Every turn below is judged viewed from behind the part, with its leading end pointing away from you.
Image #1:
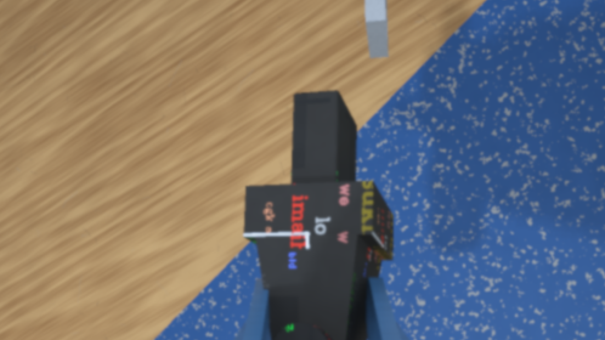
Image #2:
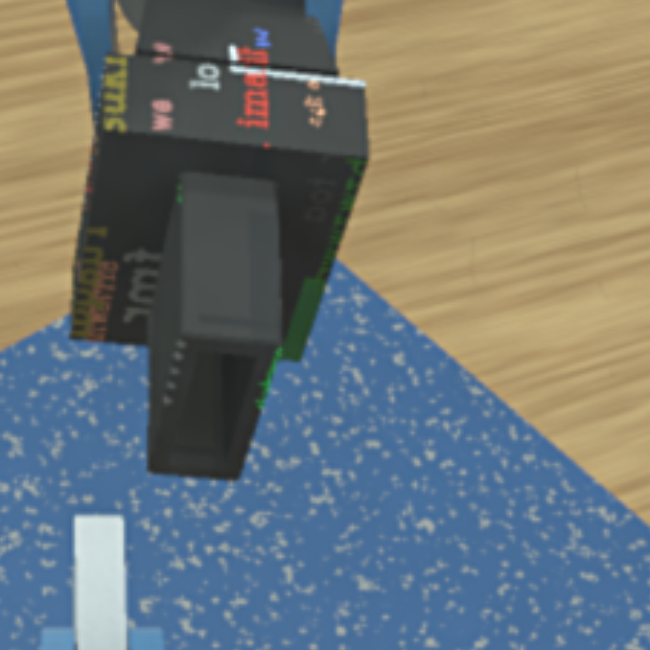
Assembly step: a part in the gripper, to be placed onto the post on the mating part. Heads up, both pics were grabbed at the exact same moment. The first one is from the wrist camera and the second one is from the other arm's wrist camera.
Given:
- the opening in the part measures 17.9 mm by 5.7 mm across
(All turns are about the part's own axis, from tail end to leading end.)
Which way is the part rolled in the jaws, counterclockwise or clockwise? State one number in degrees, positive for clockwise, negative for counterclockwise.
-13
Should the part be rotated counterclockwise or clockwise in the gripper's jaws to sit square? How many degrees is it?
Clockwise, 13°
